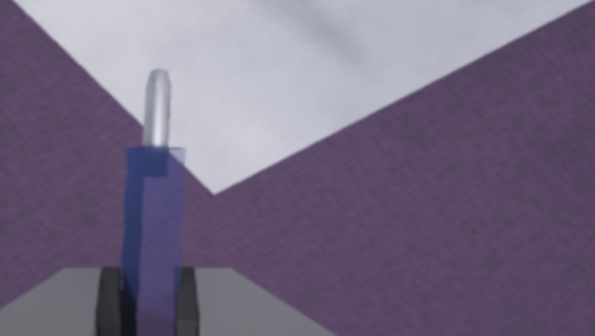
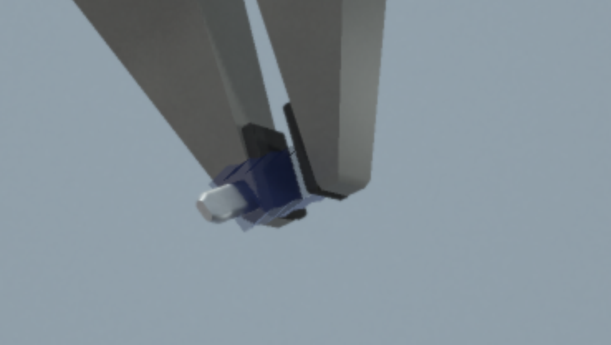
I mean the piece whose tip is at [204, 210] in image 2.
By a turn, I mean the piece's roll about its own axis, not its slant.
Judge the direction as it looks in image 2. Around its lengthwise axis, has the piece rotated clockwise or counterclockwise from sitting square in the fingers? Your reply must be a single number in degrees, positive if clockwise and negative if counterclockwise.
-14

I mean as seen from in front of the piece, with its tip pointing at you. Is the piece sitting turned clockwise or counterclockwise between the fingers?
Counterclockwise

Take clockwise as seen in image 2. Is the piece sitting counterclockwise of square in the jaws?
Yes

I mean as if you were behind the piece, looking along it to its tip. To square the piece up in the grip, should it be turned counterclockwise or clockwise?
Counterclockwise
